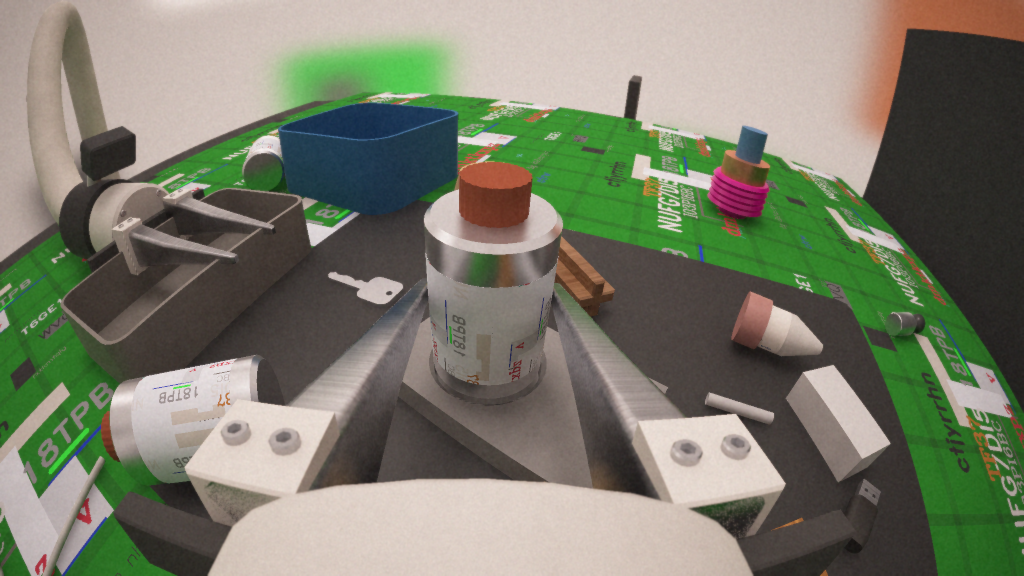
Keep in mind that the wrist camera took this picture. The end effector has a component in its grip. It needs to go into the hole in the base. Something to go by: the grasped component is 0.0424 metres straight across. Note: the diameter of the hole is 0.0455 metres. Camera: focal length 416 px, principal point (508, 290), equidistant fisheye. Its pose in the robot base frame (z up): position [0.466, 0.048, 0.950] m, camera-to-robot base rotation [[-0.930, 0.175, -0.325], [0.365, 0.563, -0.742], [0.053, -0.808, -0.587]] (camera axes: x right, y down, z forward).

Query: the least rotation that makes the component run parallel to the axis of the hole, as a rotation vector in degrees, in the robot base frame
[2, 0, 0]
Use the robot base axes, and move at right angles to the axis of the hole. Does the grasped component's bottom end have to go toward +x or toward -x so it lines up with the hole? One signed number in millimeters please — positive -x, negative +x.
2.6
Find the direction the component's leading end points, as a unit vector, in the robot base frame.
[0.00, -0.03, -1.00]
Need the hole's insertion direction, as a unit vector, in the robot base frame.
[0.00, 0.00, -1.00]
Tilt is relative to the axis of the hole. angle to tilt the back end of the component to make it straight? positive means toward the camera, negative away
-2°
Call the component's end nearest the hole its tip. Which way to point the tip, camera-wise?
Toward the camera.
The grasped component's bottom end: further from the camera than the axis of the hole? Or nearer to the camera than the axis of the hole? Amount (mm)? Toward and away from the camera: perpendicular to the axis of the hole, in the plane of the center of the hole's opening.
6.4 mm nearer
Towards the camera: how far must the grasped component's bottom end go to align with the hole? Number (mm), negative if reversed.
-6.4
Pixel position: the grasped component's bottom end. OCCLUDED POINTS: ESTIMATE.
(487, 359)
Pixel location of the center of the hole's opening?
(487, 359)
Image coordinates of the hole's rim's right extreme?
(541, 360)
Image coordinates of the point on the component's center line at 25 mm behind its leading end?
(489, 312)
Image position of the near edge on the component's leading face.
(485, 397)
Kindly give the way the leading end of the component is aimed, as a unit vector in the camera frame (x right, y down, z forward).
[-0.06, 0.79, 0.61]
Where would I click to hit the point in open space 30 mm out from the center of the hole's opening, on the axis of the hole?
(489, 302)
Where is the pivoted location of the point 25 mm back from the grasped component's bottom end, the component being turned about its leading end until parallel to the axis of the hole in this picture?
(488, 310)
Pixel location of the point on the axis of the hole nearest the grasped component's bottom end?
(488, 348)
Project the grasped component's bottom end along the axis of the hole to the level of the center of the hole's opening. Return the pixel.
(486, 370)
